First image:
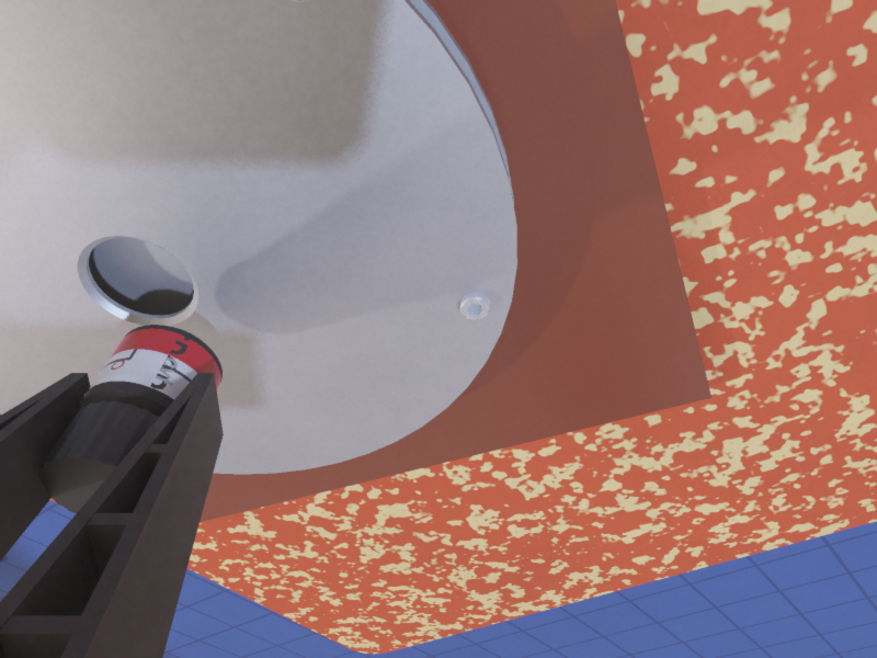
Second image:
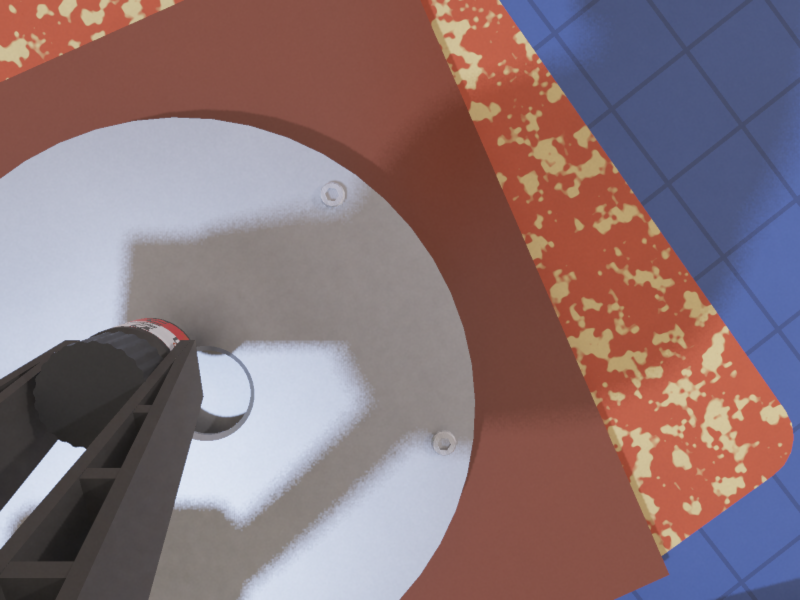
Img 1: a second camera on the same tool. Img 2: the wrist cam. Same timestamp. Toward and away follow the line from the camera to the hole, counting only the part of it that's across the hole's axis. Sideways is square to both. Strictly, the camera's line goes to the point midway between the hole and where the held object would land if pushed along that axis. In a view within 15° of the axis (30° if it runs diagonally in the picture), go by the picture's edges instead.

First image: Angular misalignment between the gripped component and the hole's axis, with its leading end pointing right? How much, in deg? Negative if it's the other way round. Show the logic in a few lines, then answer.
Leading end at [176, 356]
20 mm back along its center line: [133, 430]
If it were straight, that would be at [141, 433]
The difference has a component of 8.2 px left
At about 5.75 px/mm, that's 8.2 / 5.75 = 1.4 mm
Its back end leans asin(1.4 / 20) = 4° that way, so its leading end points right
=> 4

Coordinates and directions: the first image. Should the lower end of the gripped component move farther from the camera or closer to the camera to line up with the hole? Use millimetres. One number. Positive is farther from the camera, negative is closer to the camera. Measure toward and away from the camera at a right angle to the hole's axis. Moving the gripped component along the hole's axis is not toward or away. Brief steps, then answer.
The first image: leading end at [176, 356], hole at [139, 284]
The second image: leading end at [154, 360], hole at [206, 393]
Let g be the gap along the axis, d the offset away from the first image's camera, and s the offset to the right in the first image
s ≈ 12.7 mm
In the first image it looks 10.0 mm out along the axis: 0.72 g + 0.69 d - 0.04 s = 10.0
In the second image it looks 5.3 mm out along the axis: 0.35 g - 0.87 d + 0.36 s = 5.3
Solving: g = 11.1 mm, d = 3.6 mm
=> -3.6
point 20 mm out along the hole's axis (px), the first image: [100, 351]
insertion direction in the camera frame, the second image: [-0.02, -0.05, 1.00]
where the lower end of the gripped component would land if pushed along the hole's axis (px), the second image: [171, 354]
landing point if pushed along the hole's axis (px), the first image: [192, 320]
